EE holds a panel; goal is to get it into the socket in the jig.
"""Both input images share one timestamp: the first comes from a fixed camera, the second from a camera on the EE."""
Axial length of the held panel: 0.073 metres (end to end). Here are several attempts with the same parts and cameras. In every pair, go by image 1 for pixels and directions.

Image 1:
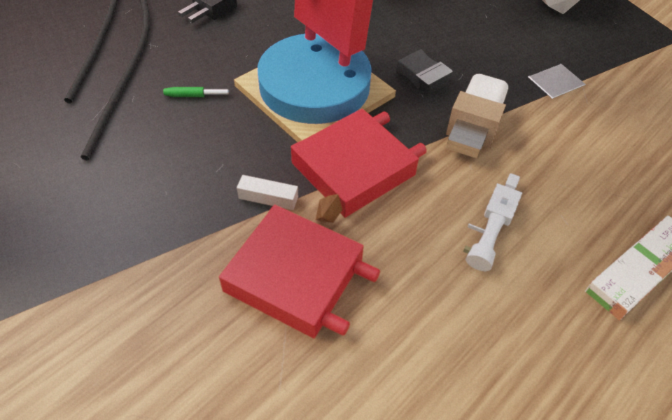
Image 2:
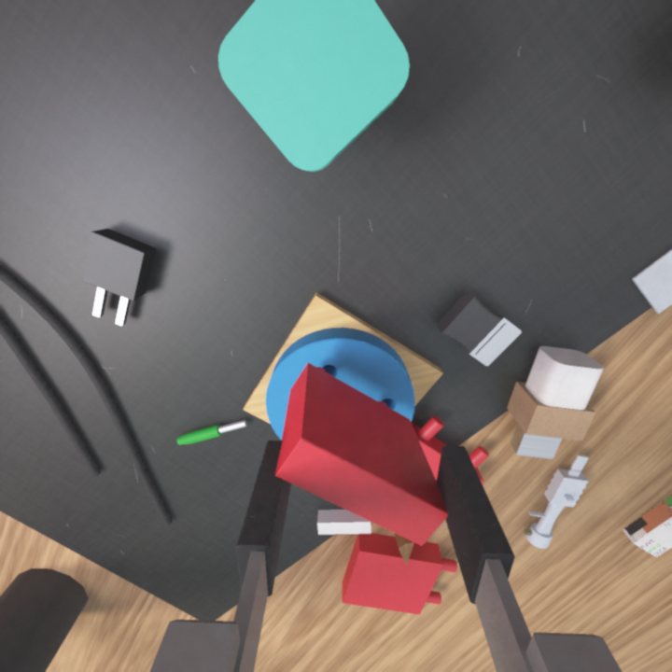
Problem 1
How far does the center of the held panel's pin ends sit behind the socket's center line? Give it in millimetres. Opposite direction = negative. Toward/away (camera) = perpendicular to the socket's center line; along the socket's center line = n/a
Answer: +4
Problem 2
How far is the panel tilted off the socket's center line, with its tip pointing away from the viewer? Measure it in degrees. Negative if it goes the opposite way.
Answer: -3
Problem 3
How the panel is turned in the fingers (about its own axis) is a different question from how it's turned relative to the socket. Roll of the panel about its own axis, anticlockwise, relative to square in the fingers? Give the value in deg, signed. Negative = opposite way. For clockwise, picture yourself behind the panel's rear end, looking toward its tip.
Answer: -31
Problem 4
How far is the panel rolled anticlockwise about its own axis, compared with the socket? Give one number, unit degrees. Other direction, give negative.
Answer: 0
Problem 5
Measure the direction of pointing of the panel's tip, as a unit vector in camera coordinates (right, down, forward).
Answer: [-0.10, 0.65, 0.76]

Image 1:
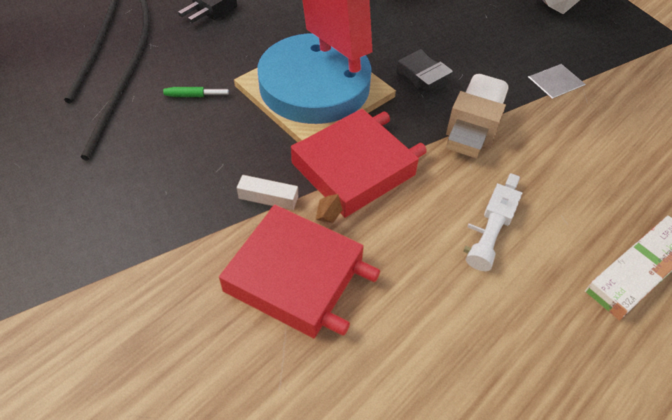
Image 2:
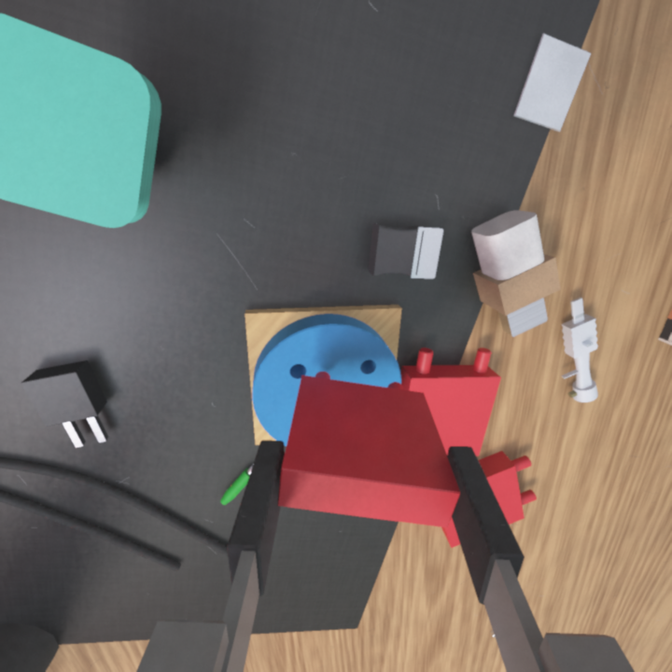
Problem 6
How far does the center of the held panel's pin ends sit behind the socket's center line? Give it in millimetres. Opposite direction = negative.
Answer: -11
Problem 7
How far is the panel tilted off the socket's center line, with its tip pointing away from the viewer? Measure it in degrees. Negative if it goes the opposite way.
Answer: -8
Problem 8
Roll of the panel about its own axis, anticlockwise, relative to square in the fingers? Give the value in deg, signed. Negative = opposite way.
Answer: -8
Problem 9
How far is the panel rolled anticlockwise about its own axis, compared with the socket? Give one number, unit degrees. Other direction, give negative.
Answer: -8
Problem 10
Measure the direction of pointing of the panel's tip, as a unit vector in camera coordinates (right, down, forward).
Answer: [0.09, 0.71, 0.70]

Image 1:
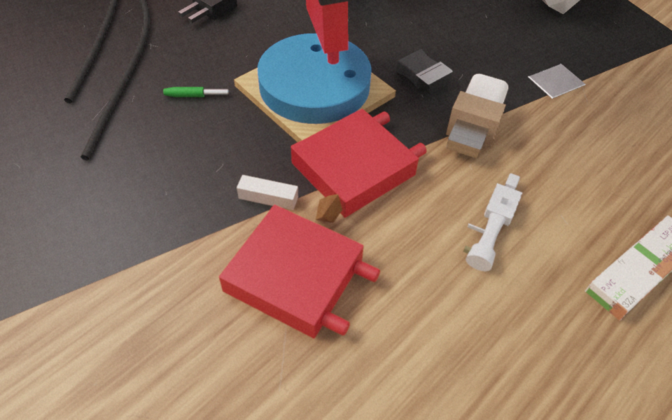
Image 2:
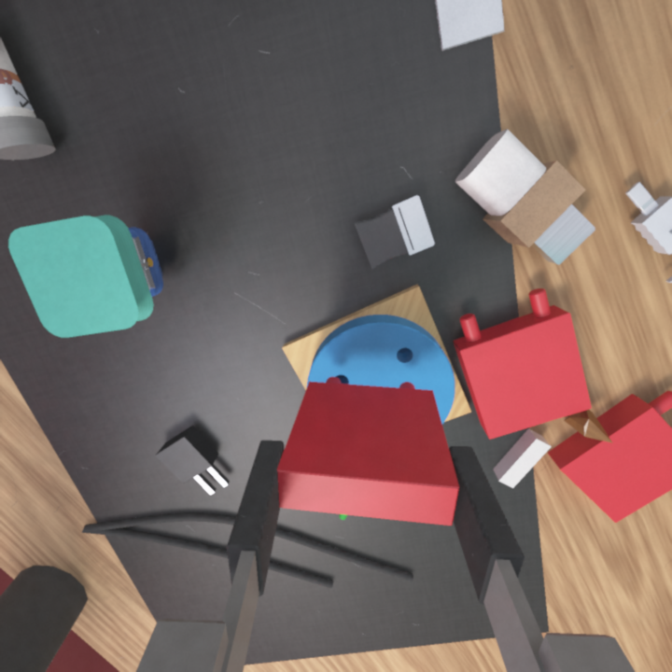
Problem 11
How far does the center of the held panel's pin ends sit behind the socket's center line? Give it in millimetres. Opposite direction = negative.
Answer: +1
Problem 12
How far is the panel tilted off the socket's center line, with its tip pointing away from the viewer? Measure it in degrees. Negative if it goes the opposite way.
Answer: -3
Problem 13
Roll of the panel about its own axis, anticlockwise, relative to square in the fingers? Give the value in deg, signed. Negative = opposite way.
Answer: 0
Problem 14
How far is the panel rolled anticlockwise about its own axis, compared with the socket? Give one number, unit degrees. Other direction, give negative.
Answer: -27
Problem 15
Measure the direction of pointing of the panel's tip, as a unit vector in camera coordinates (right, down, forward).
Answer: [0.02, 0.64, 0.77]
